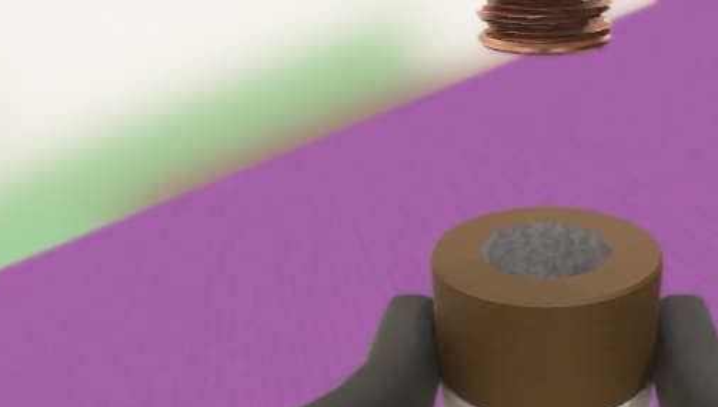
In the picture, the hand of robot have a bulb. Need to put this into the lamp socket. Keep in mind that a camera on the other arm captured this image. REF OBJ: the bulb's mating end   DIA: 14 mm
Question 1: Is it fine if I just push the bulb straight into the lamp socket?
Yes. It's lined up and straight, so slide it straight in.
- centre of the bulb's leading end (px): (544, 42)
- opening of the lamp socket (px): (546, 248)
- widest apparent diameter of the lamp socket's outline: 132 px
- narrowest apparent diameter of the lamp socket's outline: 55 px
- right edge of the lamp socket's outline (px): (612, 248)
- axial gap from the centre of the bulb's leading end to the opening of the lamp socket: 23.1 mm
